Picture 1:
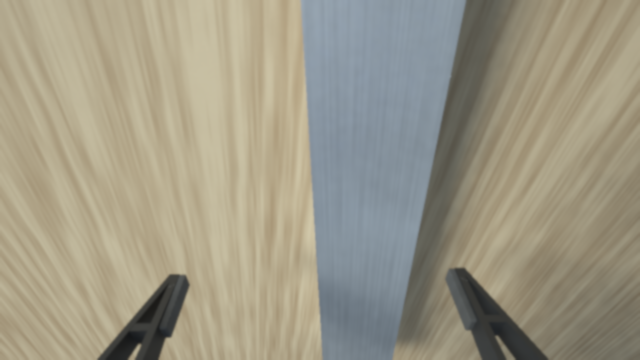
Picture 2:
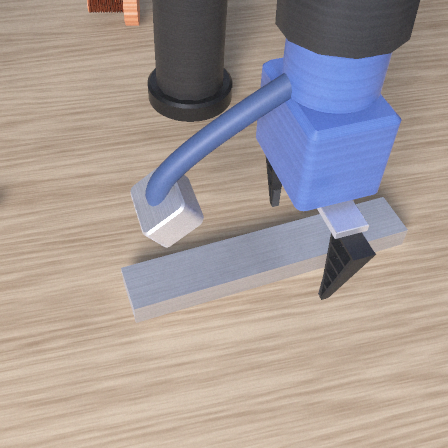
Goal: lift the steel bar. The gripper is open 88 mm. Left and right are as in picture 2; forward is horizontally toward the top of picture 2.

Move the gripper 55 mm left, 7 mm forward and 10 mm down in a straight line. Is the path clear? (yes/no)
yes
